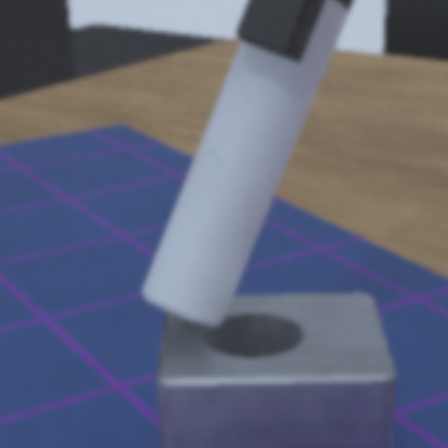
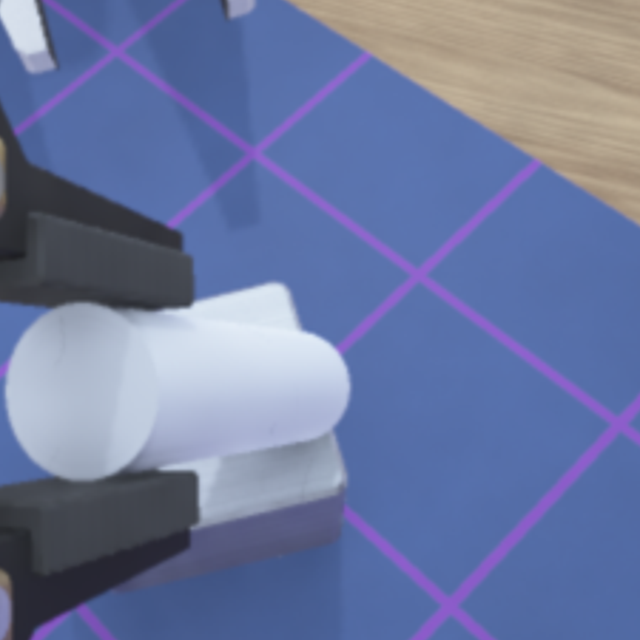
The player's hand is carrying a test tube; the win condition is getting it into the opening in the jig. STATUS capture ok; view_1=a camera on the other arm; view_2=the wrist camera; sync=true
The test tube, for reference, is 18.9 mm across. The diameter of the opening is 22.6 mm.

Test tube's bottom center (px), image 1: (180, 311)
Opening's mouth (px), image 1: (253, 334)
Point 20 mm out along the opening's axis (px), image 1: (252, 249)
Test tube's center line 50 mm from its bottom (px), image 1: (266, 96)
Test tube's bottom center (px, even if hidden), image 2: (297, 386)
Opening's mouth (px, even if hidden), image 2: (205, 399)
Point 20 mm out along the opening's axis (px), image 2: (193, 351)
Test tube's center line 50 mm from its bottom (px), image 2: (171, 389)
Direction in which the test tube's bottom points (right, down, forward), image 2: [0.45, 0.03, 0.89]
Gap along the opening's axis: 4.3 mm
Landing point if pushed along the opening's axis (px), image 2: (297, 396)
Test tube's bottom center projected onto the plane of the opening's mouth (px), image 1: (181, 328)
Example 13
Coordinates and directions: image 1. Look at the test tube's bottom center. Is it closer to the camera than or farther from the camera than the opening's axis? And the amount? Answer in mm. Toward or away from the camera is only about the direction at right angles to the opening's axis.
Farther, 4.1 mm
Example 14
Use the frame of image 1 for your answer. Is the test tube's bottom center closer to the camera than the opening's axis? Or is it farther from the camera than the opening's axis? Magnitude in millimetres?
Farther, 4.1 mm
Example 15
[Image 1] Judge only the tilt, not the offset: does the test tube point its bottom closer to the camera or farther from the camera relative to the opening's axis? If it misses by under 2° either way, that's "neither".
Closer
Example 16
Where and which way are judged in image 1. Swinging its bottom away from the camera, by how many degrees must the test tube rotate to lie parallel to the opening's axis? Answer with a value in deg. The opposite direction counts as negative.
18
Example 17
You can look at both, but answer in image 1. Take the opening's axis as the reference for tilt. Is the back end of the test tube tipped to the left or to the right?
right
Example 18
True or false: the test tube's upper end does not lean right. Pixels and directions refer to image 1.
false
